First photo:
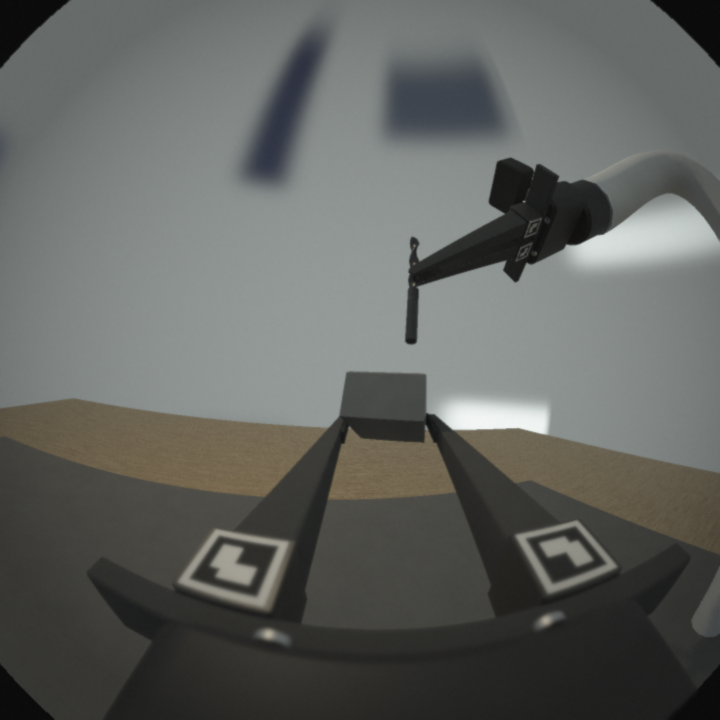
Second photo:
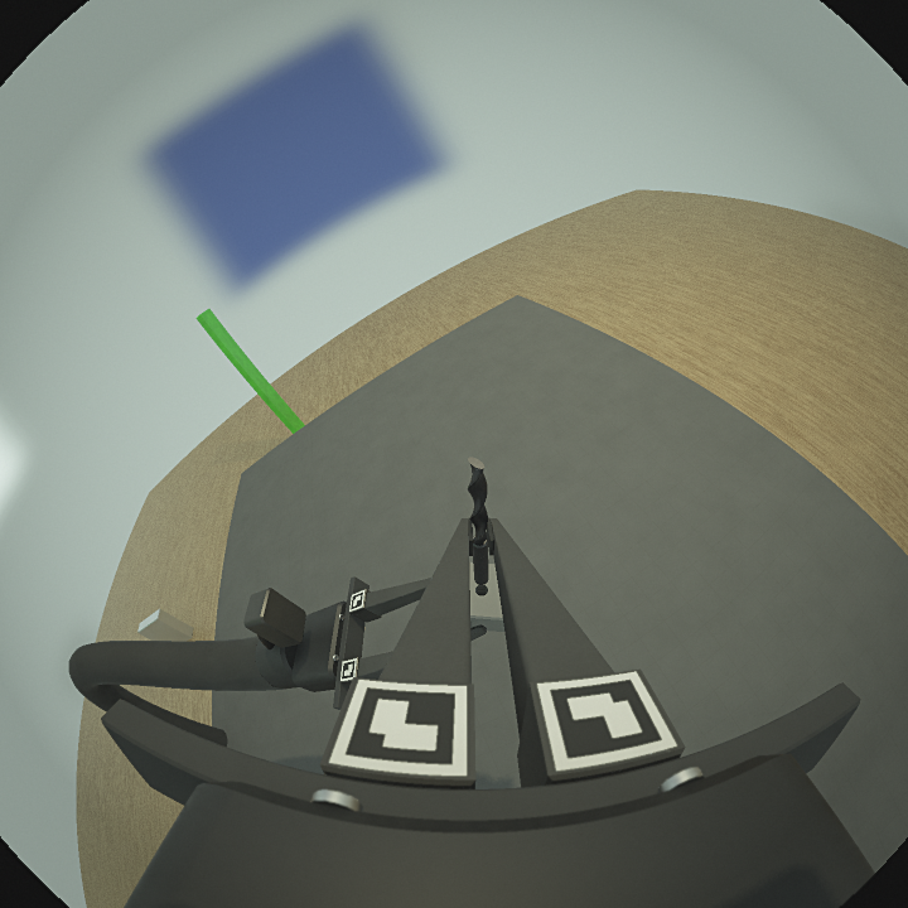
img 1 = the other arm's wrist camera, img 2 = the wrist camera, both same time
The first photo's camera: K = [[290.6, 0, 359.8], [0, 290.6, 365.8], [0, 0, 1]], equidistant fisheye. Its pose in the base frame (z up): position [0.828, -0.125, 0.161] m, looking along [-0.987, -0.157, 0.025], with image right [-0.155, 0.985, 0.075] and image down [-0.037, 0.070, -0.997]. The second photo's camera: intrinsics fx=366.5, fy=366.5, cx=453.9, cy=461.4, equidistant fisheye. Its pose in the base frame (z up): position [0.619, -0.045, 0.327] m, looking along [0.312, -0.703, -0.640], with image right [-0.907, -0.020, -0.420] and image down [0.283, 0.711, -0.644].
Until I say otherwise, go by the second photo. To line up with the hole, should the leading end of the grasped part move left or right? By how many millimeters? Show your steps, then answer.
Leading end at (481, 579), hole at (481, 590)
Gap along the axis ≈ 27.6 mm
Pushed straight in, it lands at (479, 601)
Its miss has a component of 1.2 px left
Scale that way ≈ 1.85 px/mm
Offset = 1.2 / 1.85 = 0.6 mm
Answer: right, 0.6 mm
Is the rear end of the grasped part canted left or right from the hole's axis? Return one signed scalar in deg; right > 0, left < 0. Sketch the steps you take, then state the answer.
Leading end at (481, 579)
50 mm back along its center line: (478, 518)
If it were straight, that would be at (486, 518)
The difference has a component of 7.9 px left
At about 2.76 px/mm, that's 7.9 / 2.76 = 2.9 mm
Its rear end leans asin(2.9 / 50) = 3° that way, so its leading end points right
Answer: -3
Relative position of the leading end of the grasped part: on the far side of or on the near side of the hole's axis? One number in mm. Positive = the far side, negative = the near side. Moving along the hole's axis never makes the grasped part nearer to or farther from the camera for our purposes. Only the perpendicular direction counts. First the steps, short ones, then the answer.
The second photo: leading end at (481, 579), hole at (481, 590)
The first photo: leading end at (410, 342), hole at (393, 391)
Let g be the gap along the axis, d the offset away from the second photo's camera, and s the offset to the right in the second photo
s ≈ -0.6 mm
In the second photo it looks 5.0 mm out along the axis: 0.42 g + 0.91 d = 5.0
In the first photo it looks 26.4 mm out along the axis: 0.94 g - 0.05 d - 0.35 s = 26.4
Solving: g = 27.5 mm, d = -7.2 mm
Answer: -7.2
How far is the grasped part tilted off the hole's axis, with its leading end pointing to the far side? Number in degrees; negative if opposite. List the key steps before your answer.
Leading end at (481, 579)
50 mm back along its center line: (478, 518)
If it were straight, that would be at (486, 518)
The difference has a component of 0.8 px to the near side
At about 2.23 px/mm, that's 0.8 / 2.23 = 0.4 mm
Its rear end leans asin(0.4 / 50) = 0° that way
Answer: 0
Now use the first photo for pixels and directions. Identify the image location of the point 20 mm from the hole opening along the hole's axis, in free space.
(396, 355)
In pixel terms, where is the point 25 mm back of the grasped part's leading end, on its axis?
(412, 303)
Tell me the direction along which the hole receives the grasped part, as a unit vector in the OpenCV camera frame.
[-0.13, 0.90, -0.42]
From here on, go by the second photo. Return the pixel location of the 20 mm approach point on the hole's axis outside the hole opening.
(483, 573)
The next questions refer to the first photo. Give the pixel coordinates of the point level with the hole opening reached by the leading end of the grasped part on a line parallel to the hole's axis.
(407, 391)
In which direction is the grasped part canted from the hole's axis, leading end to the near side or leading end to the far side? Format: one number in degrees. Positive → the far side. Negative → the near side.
3
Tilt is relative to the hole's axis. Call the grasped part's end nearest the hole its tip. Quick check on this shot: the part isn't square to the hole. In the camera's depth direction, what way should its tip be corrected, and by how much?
Toward the camera, 3°
